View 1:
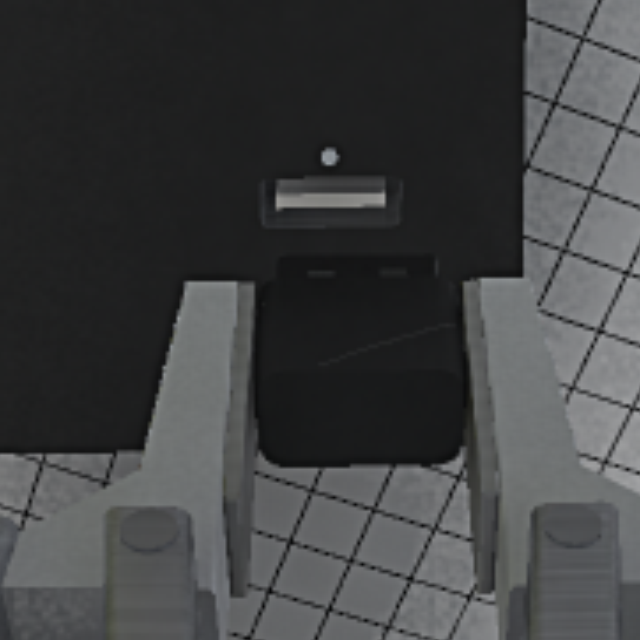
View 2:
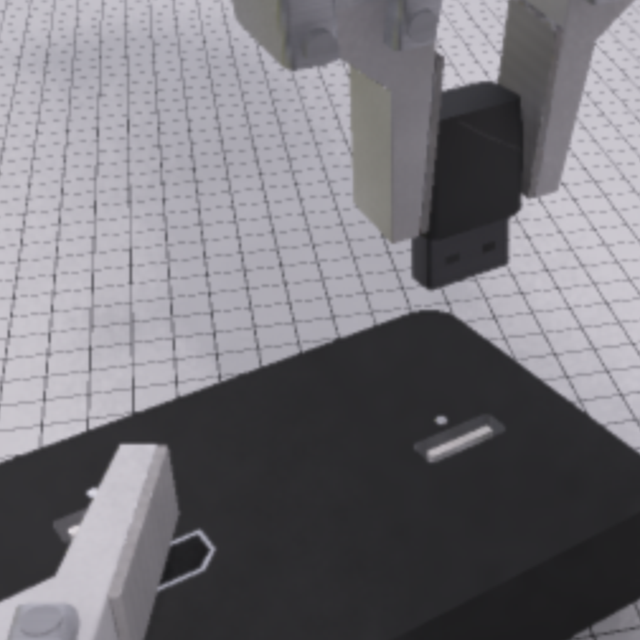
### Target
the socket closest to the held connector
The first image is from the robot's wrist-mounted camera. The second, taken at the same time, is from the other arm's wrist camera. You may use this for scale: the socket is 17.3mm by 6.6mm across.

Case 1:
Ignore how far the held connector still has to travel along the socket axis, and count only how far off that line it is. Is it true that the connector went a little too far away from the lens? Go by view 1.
No

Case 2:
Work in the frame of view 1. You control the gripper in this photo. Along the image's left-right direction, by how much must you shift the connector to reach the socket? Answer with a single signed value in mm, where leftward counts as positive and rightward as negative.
+3.1 mm
